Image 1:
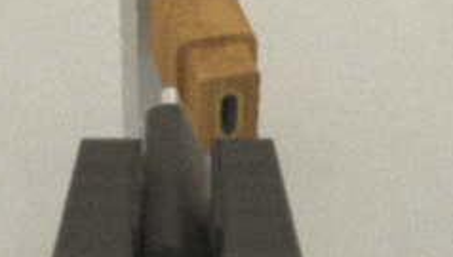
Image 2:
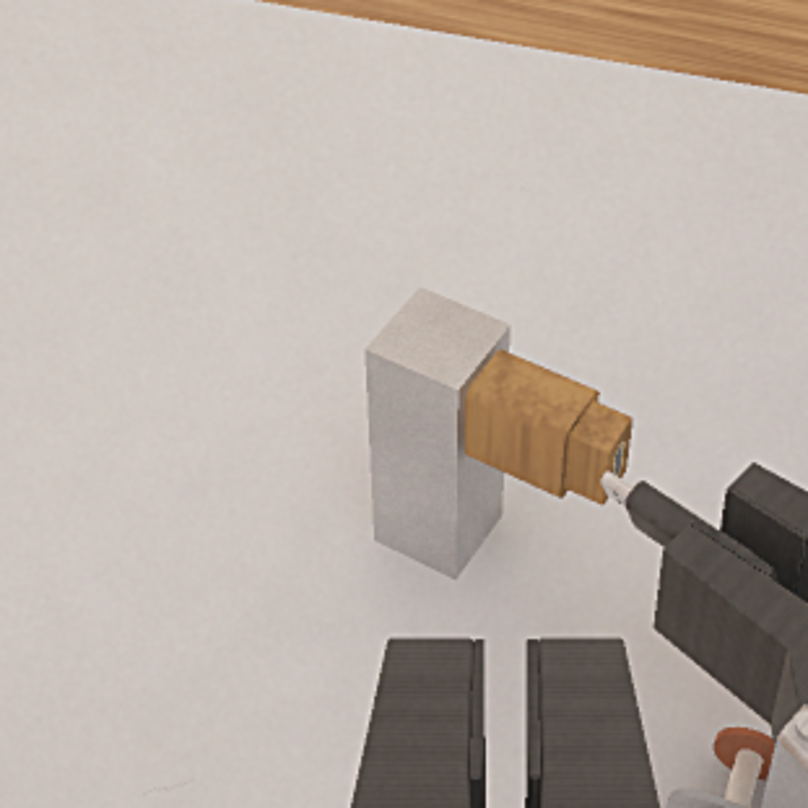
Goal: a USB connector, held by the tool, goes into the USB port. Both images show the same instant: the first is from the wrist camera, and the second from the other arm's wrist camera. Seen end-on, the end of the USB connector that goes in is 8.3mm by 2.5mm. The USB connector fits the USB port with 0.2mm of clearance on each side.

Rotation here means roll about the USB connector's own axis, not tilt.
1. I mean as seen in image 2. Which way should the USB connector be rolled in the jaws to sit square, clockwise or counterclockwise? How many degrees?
21.8° clockwise
